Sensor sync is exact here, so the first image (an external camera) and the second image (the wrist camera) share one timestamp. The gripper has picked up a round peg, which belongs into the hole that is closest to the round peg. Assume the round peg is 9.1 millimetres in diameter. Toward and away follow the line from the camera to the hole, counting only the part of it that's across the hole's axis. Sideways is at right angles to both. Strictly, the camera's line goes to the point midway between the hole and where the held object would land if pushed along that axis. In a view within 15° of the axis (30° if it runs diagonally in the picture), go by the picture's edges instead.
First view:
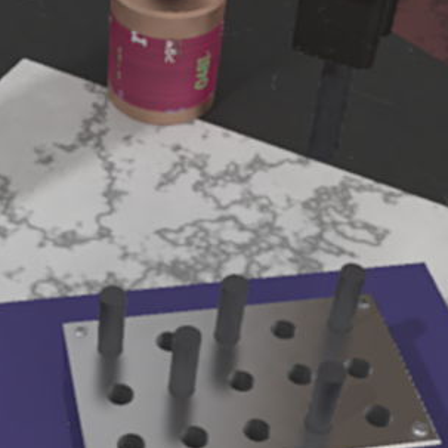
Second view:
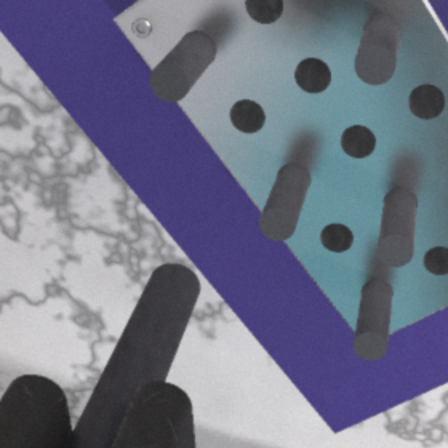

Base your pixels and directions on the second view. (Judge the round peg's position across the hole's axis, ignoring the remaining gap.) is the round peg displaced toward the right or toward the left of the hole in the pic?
toward the right

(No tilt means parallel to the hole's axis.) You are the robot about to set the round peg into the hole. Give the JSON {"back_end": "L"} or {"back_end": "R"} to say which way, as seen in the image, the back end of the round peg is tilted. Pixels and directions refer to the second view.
{"back_end": "R"}

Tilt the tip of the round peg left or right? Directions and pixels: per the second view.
Right

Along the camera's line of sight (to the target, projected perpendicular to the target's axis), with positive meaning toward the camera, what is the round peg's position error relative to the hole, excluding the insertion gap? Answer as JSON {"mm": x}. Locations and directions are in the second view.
{"mm": 2}

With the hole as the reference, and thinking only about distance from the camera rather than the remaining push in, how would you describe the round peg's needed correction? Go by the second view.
Further from the camera

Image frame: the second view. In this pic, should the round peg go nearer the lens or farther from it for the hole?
Farther
